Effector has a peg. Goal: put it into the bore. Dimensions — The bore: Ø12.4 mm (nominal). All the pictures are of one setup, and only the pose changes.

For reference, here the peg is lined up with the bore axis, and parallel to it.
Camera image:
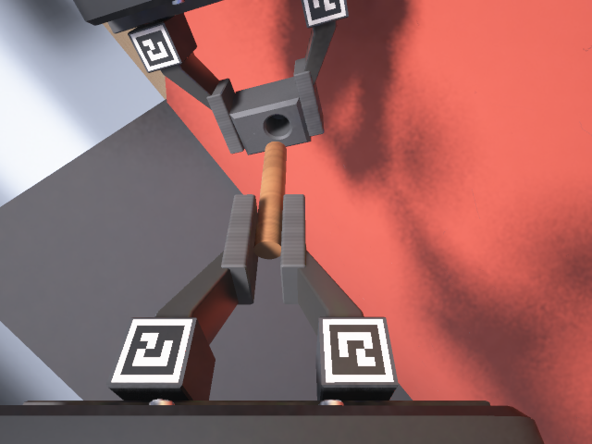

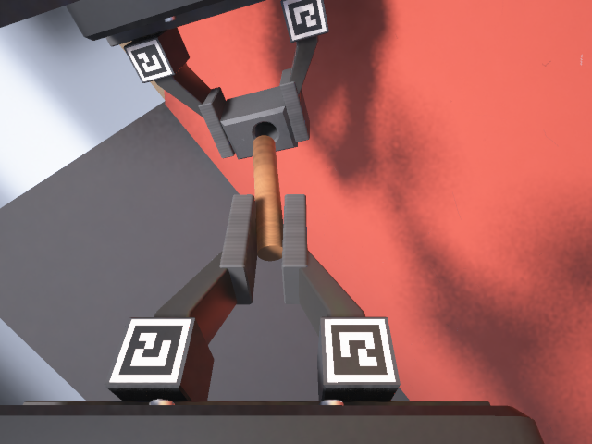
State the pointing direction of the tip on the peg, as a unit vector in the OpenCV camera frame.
[-0.11, -0.78, 0.62]
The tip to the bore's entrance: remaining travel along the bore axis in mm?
26.6 mm

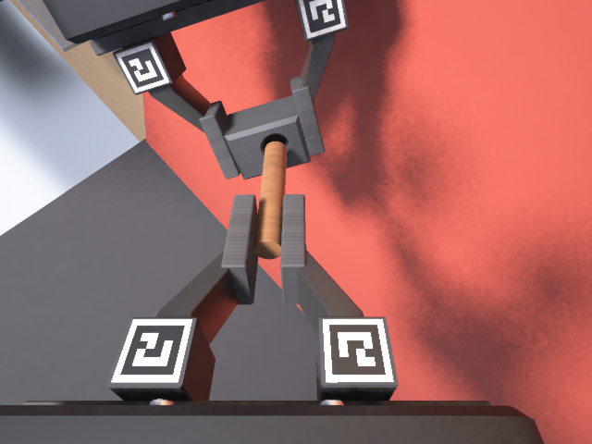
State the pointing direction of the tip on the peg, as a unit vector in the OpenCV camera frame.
[0.00, -0.72, 0.69]
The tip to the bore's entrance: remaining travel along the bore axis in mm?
3.5 mm
